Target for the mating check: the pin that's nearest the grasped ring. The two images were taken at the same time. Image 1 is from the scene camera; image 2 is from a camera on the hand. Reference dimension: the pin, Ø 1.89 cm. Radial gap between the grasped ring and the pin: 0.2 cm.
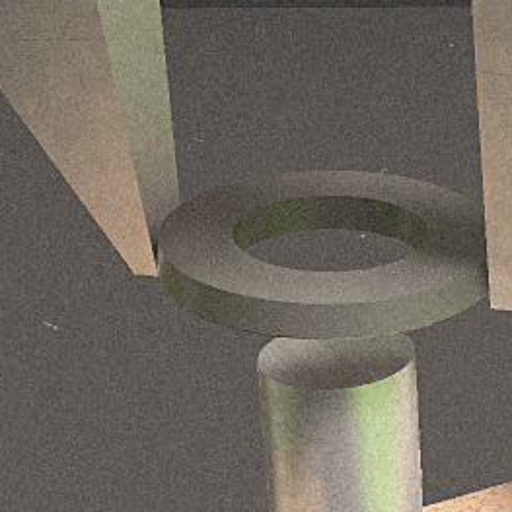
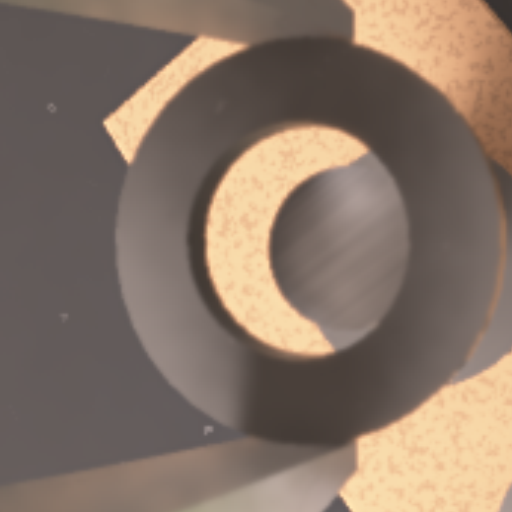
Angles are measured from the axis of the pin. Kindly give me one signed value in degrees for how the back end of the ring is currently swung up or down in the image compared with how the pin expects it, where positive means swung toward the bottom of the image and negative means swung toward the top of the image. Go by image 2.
+4°
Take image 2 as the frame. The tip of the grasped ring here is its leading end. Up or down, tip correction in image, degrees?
Down 4°
